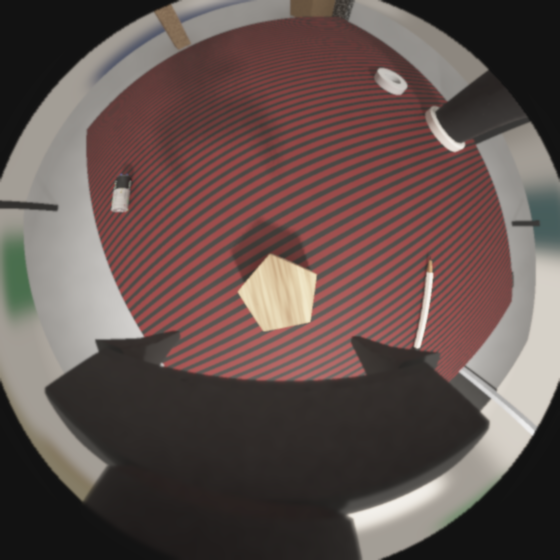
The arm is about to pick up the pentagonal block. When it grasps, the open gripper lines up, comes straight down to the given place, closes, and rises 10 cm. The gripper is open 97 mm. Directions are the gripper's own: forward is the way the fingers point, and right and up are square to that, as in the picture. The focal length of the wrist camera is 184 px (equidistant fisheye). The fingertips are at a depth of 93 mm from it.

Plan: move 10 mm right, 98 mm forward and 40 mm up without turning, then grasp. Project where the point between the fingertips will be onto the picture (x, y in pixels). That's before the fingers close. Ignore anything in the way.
[281, 257]

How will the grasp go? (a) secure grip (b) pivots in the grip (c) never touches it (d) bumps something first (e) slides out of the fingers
e

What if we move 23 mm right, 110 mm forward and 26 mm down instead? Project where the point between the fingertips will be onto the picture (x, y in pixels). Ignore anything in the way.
[292, 316]

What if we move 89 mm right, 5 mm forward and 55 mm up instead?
[414, 243]

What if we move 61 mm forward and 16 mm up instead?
[269, 288]

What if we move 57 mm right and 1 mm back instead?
[366, 339]
